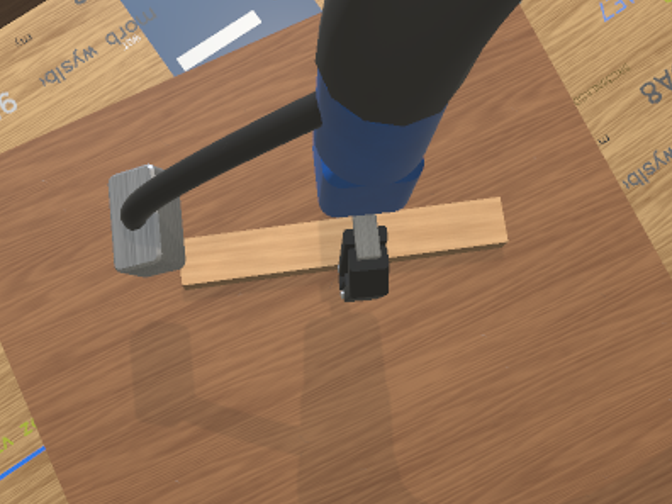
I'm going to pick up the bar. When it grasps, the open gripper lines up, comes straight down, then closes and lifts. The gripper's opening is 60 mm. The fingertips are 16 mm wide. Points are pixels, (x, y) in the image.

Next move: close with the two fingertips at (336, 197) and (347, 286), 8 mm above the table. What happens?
It's held firmly, and lifts cleanly.
